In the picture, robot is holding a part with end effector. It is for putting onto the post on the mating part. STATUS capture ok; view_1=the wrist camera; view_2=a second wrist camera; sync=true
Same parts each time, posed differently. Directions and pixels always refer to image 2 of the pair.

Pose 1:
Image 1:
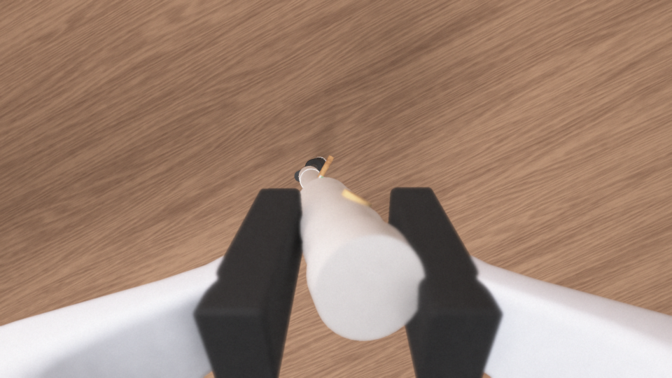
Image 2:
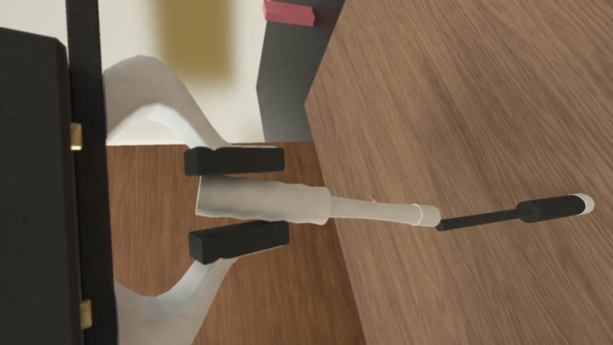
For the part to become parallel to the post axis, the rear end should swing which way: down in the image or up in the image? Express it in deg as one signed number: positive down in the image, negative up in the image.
9.8

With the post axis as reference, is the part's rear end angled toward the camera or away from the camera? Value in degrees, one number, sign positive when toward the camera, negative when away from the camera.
5.1

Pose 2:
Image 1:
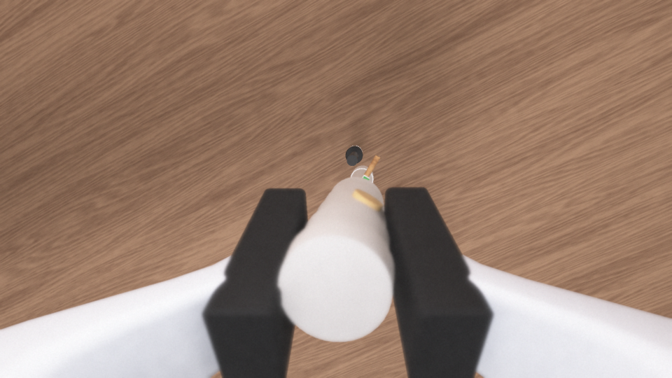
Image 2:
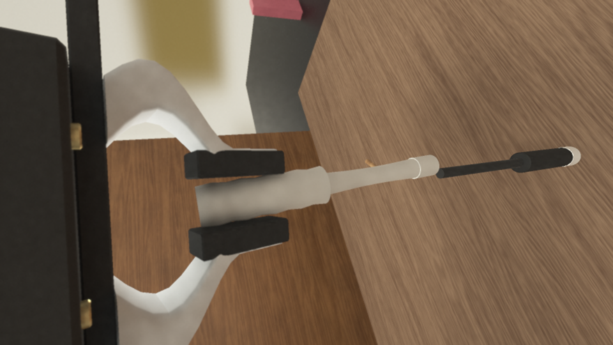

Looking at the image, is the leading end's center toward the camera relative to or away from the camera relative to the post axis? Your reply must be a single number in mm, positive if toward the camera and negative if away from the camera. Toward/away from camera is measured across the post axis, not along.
7

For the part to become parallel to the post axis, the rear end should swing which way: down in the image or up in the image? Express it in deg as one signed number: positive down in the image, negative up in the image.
-2.7

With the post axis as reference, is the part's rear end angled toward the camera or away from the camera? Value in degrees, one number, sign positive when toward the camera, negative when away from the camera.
1.1
